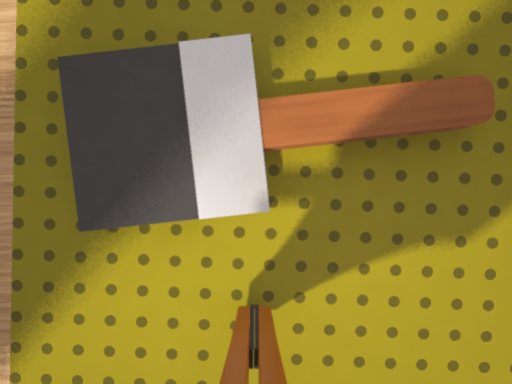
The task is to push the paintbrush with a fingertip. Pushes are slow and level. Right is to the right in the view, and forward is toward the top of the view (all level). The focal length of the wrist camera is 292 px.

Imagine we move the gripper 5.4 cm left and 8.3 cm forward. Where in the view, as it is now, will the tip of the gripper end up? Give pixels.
[115, 102]

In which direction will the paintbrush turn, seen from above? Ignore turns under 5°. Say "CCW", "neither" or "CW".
CW
